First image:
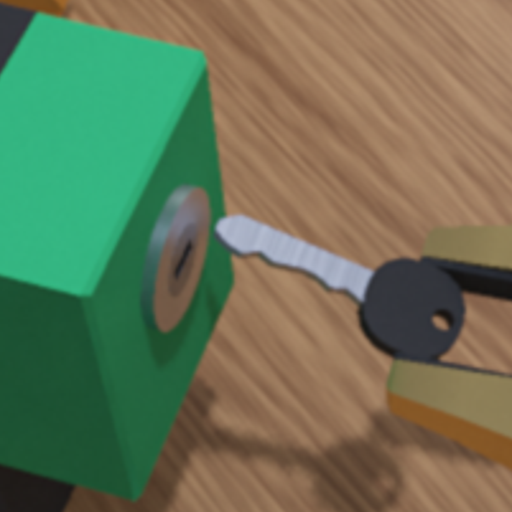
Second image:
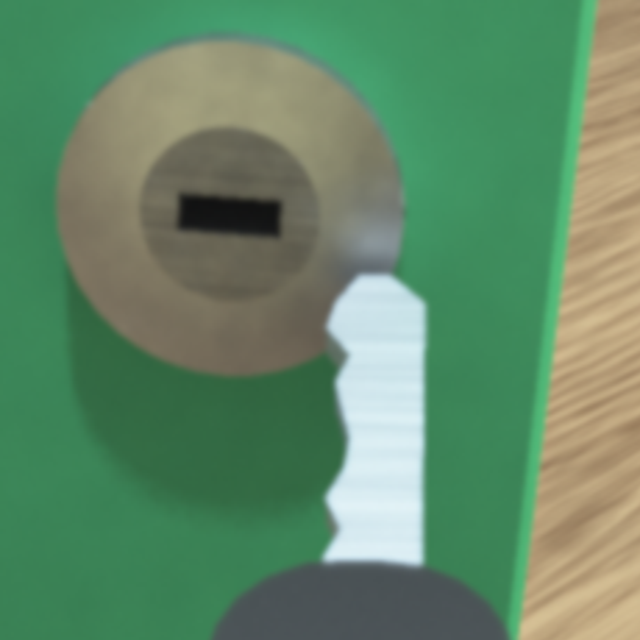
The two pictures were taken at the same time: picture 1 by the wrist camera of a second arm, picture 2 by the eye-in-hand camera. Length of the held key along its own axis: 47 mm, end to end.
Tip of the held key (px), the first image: [216, 227]
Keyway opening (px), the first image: [183, 259]
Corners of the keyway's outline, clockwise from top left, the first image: [190, 237], [191, 247], [175, 282], [174, 272]
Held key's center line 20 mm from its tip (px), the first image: [322, 272]
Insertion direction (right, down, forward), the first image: [-0.96, -0.24, 0.16]
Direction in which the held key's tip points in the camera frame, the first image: [-0.91, -0.39, -0.13]
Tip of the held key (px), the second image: [375, 288]
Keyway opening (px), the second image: [229, 215]
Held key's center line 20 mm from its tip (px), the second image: [367, 487]
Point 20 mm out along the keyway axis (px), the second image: [199, 321]
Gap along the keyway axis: 0.002 m
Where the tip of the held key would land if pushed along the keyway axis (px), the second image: [375, 280]
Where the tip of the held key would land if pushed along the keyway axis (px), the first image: [207, 225]
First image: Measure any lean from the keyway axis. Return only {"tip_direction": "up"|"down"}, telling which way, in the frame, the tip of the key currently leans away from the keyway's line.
{"tip_direction": "up"}
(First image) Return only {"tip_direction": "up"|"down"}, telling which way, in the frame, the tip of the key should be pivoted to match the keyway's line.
{"tip_direction": "down"}
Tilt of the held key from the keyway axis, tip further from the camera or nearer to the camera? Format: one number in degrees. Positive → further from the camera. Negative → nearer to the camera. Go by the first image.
-17
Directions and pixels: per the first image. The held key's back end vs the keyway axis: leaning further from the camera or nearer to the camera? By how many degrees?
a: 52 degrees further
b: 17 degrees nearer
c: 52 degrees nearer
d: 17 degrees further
d
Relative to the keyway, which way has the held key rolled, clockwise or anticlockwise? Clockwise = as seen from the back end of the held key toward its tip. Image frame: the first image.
Anticlockwise
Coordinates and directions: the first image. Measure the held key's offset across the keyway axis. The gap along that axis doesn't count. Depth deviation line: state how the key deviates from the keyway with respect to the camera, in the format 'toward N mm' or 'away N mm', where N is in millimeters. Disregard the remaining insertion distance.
away 9 mm
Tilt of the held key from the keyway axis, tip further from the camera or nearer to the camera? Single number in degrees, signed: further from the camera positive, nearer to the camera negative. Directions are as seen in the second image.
-19
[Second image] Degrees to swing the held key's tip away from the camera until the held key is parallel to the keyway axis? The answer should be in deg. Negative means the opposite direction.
19
